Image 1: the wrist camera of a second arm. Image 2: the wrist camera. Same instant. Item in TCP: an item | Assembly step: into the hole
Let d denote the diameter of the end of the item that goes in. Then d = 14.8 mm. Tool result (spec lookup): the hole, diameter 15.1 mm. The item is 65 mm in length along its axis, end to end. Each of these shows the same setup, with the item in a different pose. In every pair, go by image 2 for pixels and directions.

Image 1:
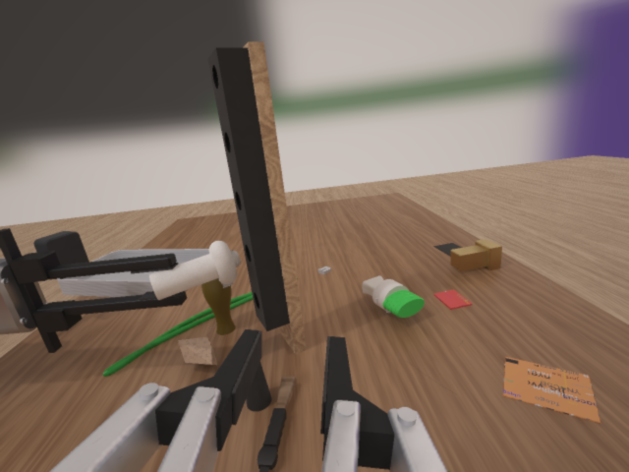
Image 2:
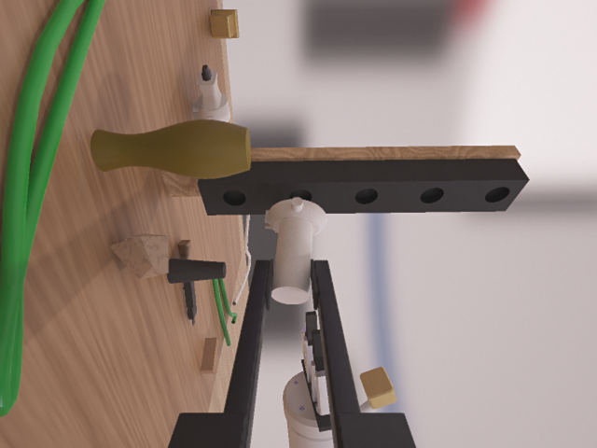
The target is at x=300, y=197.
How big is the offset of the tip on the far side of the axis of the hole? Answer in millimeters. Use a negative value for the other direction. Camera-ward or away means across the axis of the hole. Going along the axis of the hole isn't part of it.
-2.4
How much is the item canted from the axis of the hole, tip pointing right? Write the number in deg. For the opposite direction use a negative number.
5
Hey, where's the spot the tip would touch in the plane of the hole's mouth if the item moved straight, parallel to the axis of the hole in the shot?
x=297, y=195
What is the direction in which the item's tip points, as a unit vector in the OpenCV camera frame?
[0.08, -0.79, 0.61]

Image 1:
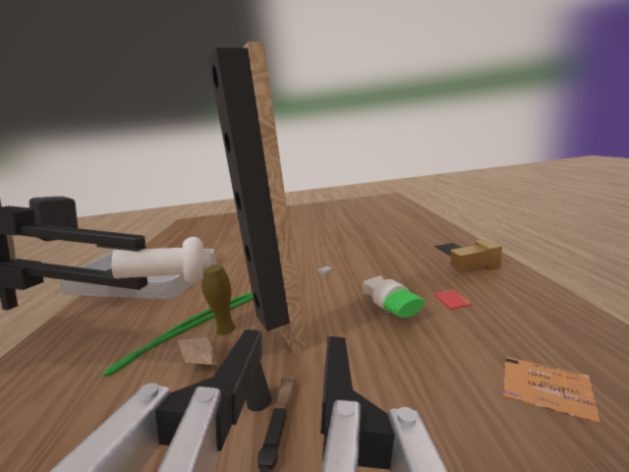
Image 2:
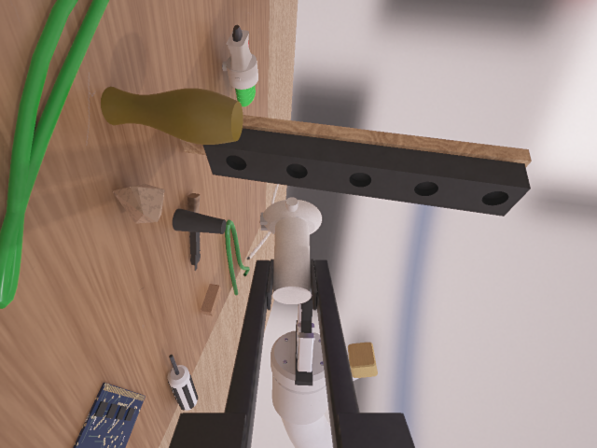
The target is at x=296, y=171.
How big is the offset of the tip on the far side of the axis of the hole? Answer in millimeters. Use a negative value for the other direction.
-2.0
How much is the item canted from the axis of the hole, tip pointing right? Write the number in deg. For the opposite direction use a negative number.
-10
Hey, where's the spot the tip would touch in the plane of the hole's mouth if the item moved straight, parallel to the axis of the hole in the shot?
x=299, y=170
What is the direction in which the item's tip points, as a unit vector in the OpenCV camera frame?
[0.00, -0.79, 0.62]

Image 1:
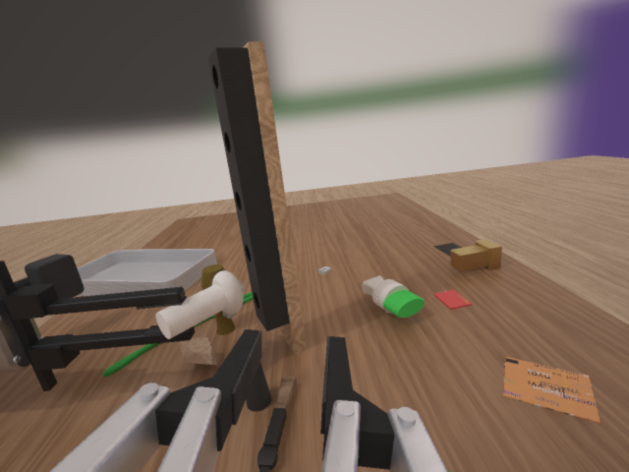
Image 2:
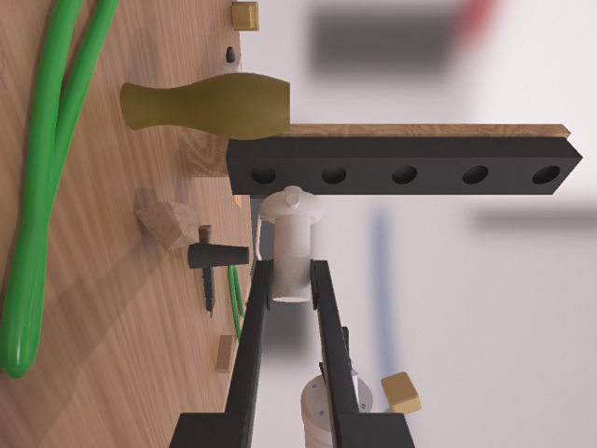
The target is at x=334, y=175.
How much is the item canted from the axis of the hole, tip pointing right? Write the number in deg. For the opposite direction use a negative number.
3
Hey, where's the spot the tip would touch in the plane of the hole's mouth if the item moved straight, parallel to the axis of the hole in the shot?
x=292, y=177
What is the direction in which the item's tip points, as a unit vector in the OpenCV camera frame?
[0.01, -0.95, 0.32]

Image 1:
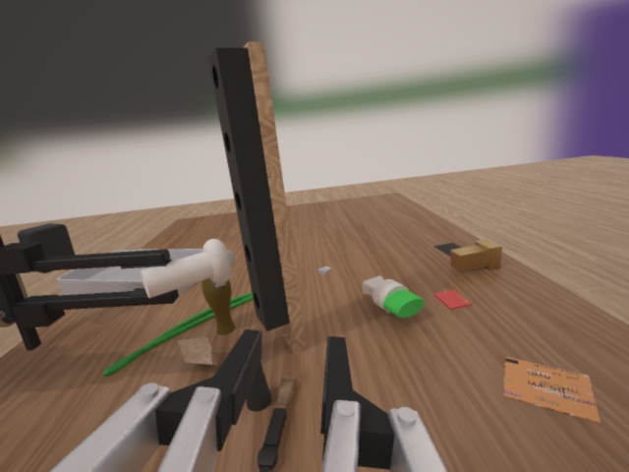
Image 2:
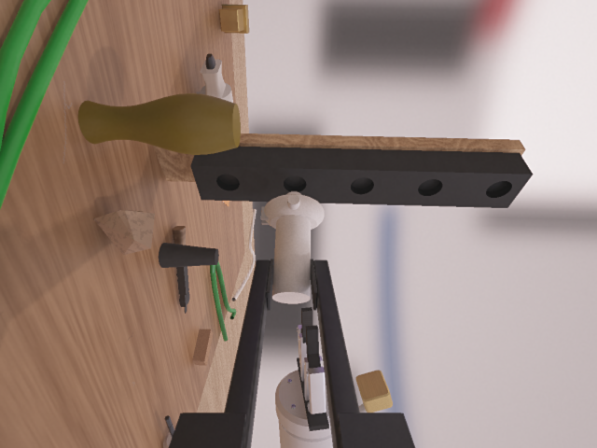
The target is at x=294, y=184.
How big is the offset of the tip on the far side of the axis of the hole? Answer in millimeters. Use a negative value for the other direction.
-1.6
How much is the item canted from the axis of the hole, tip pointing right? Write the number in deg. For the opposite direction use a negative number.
-1
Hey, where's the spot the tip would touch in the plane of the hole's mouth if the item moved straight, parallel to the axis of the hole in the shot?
x=294, y=182
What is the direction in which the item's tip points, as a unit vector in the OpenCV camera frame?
[0.03, -0.88, 0.48]

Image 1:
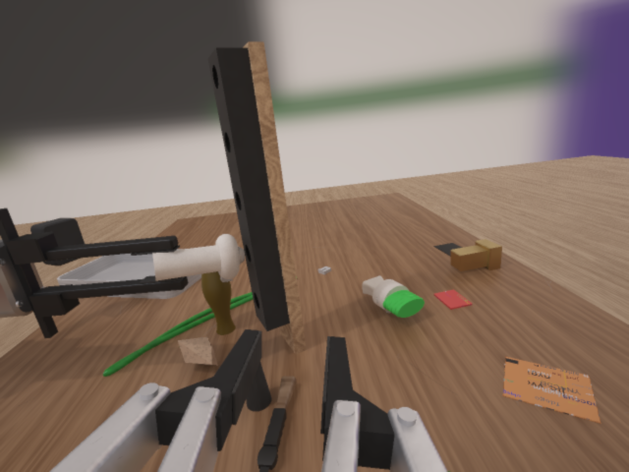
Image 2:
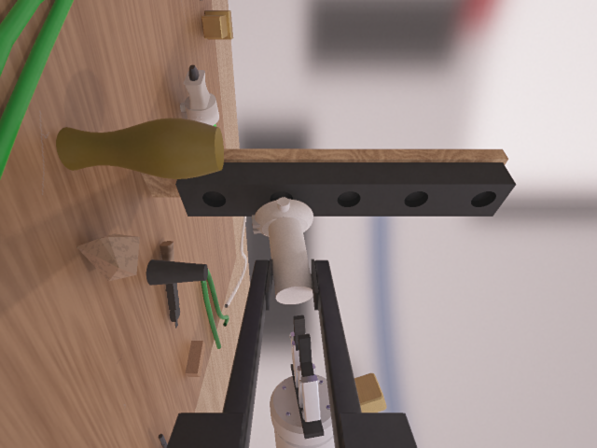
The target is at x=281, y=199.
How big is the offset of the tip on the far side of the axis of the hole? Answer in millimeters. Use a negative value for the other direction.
0.0
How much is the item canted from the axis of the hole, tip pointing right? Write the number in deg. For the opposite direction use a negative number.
-7
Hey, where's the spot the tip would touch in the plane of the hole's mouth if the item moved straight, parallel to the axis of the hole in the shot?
x=281, y=199
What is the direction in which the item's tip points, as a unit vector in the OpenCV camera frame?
[-0.13, -0.78, 0.61]

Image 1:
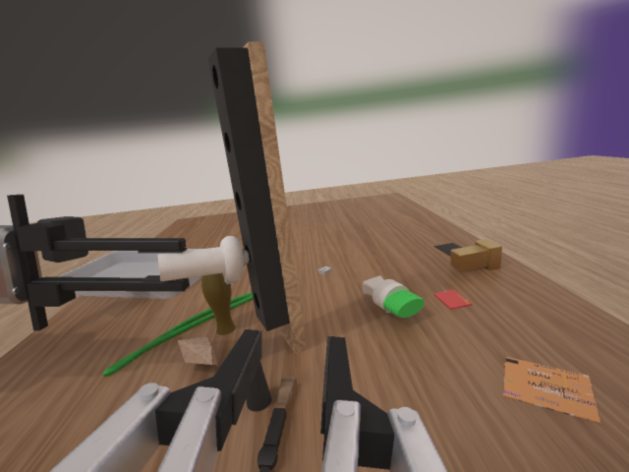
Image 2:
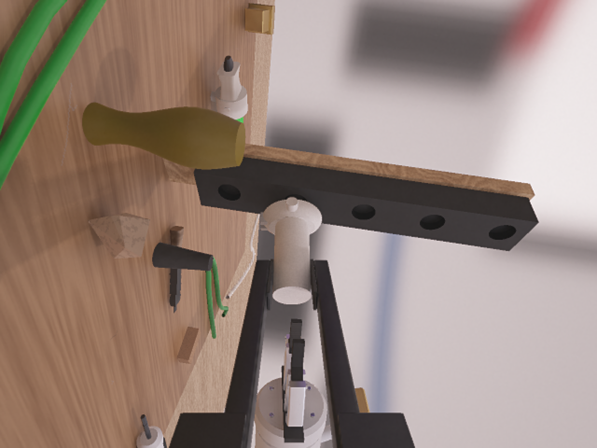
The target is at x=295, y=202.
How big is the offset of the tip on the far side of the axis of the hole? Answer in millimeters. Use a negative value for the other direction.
0.8
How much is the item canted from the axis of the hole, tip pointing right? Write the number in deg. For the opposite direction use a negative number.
-8
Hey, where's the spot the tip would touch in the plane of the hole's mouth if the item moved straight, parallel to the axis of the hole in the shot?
x=292, y=202
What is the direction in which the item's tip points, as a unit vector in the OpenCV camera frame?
[0.00, -0.79, 0.62]
